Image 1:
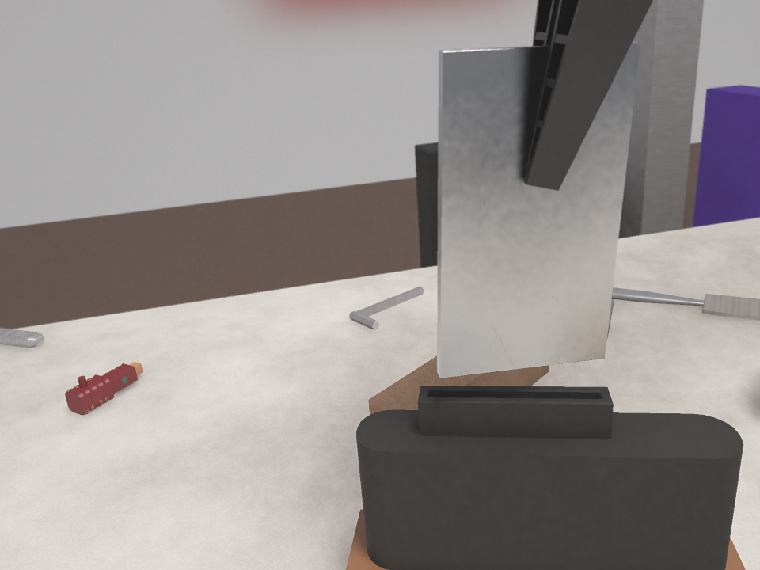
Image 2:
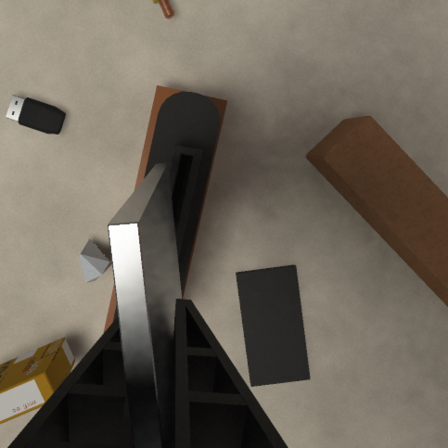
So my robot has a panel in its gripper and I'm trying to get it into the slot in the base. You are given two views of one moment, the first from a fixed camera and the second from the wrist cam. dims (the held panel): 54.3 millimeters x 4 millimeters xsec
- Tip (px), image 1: x=521, y=365
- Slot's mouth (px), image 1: x=512, y=393
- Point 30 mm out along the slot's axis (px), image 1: x=513, y=308
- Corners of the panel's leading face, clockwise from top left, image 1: x=436, y=372, x=598, y=352, x=604, y=358, x=440, y=378
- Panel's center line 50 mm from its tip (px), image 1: x=530, y=213
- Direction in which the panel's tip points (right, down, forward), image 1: [0.03, 0.92, 0.39]
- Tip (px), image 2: x=170, y=240
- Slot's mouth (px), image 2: x=171, y=227
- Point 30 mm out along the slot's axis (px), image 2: x=171, y=245
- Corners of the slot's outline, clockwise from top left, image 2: x=181, y=153, x=193, y=156, x=161, y=299, x=149, y=296
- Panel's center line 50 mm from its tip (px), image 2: x=162, y=294
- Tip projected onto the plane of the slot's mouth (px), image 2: x=170, y=234
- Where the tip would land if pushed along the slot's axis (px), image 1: x=521, y=393
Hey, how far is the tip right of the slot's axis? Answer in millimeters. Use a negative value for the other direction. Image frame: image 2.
-0.4
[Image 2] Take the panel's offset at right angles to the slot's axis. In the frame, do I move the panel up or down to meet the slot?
up
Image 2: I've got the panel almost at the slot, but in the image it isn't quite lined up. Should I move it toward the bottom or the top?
top
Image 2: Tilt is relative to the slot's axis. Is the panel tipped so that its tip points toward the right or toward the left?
Its tip points toward the right.
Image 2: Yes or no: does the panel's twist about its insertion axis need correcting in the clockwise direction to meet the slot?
Yes
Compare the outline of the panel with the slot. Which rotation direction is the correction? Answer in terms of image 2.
Clockwise
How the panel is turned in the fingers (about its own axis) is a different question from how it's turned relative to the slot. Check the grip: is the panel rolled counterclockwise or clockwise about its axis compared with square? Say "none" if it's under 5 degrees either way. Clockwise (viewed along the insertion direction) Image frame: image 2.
Counterclockwise
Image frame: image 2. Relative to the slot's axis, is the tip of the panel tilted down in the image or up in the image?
Up
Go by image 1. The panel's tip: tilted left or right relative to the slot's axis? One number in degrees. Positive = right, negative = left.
-3
